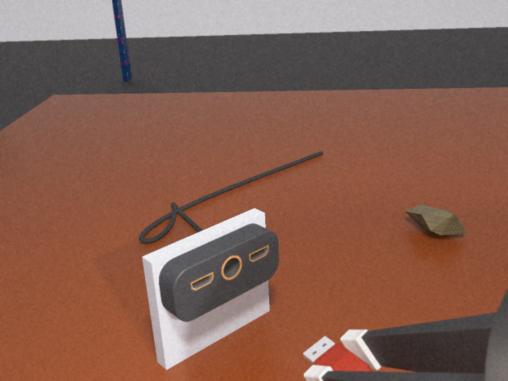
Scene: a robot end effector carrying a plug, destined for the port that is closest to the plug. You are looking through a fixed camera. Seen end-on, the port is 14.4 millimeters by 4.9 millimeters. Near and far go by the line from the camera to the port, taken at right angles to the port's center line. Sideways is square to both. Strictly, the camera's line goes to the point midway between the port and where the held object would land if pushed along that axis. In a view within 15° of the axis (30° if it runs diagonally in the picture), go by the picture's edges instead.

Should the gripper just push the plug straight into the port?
Not yet. Tilt the plug's back end 4.3° toward the top of the picture and 5.8° further from the camera, pivoting on its tip. Roll it 14.7° clockwise, as seen from its back end. Shift the plug 0.003 m toward the bottom of the picture and 0.003 m further from the camera. Then guide it straight in.

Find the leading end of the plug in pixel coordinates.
(314, 347)

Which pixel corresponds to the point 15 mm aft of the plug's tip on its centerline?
(335, 363)

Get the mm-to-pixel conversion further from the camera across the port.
1.2

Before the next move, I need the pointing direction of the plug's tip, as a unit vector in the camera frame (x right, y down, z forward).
[-0.56, -0.29, 0.78]

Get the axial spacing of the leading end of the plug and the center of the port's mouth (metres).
0.090

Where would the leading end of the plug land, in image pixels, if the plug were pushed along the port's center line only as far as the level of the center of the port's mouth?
(201, 276)

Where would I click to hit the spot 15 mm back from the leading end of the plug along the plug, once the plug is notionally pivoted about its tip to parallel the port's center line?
(338, 362)
